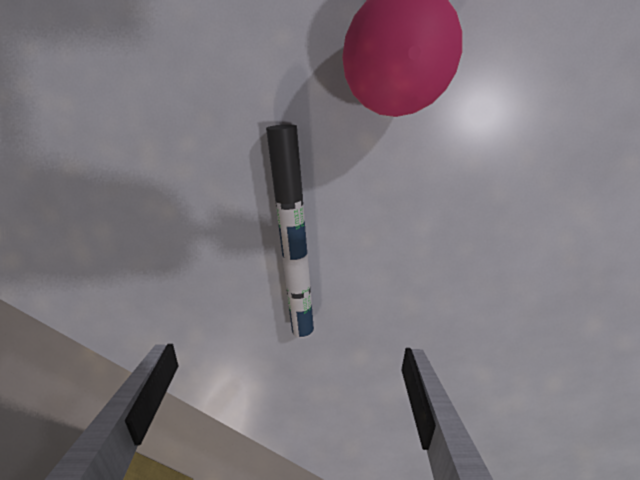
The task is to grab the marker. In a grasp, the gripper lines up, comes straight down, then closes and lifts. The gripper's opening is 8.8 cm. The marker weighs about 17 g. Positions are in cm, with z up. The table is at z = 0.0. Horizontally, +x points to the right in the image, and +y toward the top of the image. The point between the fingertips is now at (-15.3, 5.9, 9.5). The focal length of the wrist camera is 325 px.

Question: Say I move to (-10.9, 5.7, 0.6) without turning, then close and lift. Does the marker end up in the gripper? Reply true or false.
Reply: false

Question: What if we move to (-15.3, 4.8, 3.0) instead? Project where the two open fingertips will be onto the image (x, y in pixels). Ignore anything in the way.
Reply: (224, 281) and (375, 284)

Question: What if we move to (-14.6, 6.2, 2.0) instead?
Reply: (236, 251) and (385, 254)
